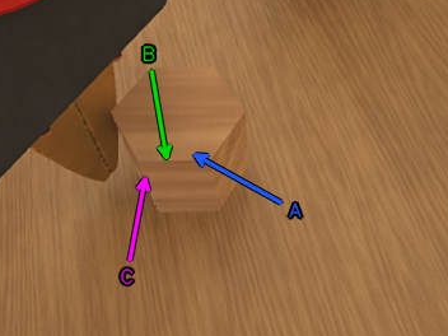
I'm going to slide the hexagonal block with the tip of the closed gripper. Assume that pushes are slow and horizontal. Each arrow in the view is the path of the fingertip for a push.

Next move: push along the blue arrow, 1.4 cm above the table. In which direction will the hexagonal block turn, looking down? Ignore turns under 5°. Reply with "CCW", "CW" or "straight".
straight
